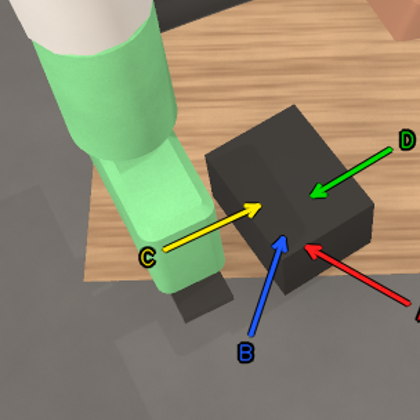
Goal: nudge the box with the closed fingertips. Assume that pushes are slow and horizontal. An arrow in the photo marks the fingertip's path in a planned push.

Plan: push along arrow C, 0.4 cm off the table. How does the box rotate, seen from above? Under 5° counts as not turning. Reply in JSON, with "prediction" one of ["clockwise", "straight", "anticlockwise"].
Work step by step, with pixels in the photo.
The push goes from [164, 249] to [258, 206].
In the photo, it goes mostly right.
The center of mass is at [289, 199]. Projected to the push's height, it's at [290, 214].
The push's line passes above the center of mass.
Pushing right, above the center of mass, turns it clockwise.
Answer: {"prediction": "clockwise"}
